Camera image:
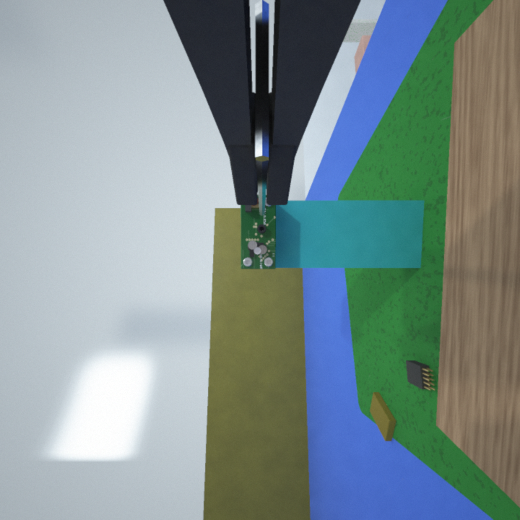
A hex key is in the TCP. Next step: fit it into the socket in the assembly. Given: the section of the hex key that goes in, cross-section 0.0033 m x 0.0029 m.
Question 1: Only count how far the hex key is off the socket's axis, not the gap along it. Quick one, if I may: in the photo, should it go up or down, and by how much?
Down, 5.3 mm

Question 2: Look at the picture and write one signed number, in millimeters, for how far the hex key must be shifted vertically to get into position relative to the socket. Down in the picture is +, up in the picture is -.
+5.3 mm
